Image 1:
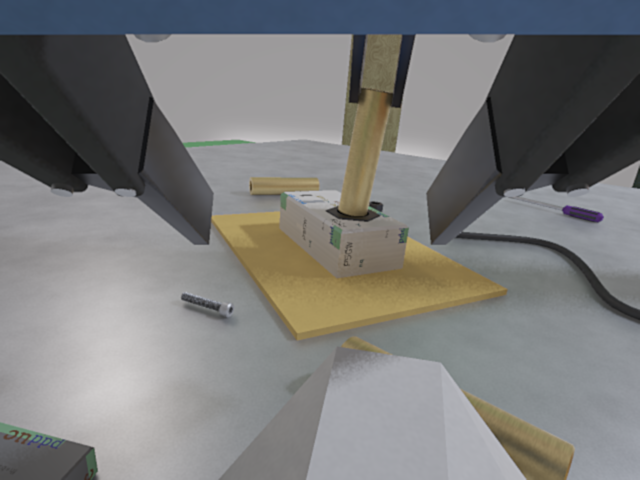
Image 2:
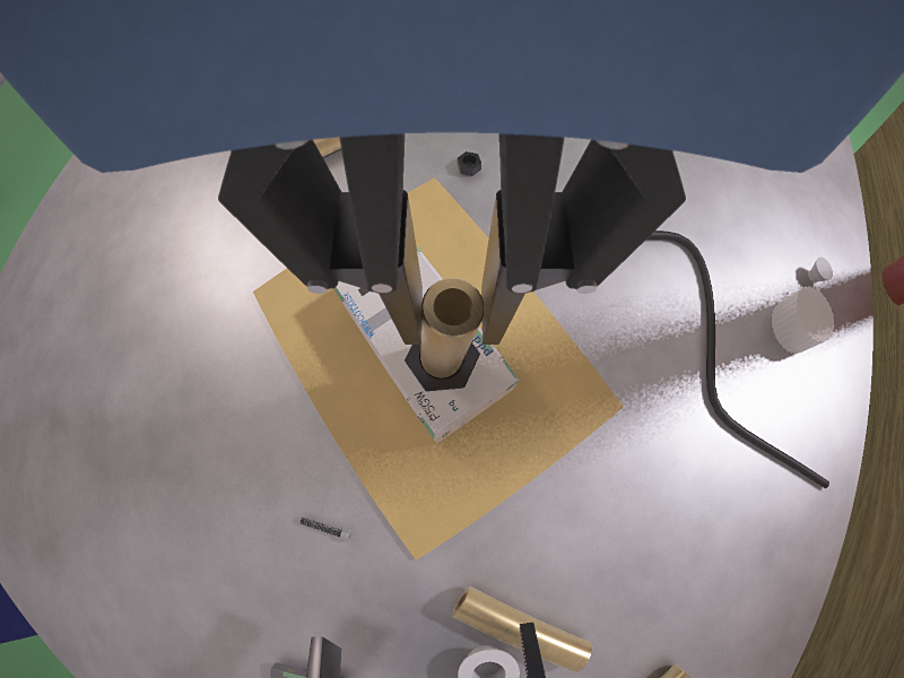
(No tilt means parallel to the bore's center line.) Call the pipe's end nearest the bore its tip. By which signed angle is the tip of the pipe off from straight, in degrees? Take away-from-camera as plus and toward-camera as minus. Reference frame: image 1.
+3°

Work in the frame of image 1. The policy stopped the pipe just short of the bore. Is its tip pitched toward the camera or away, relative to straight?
Its tip is pitched away from the camera.

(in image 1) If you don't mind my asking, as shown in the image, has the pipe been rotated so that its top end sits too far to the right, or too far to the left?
Its top end sits 5° too far to the right.

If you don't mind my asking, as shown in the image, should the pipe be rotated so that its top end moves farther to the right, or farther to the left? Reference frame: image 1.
Its top end should move 5° farther to the left.

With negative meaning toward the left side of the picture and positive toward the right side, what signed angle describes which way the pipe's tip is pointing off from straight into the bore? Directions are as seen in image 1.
-5°
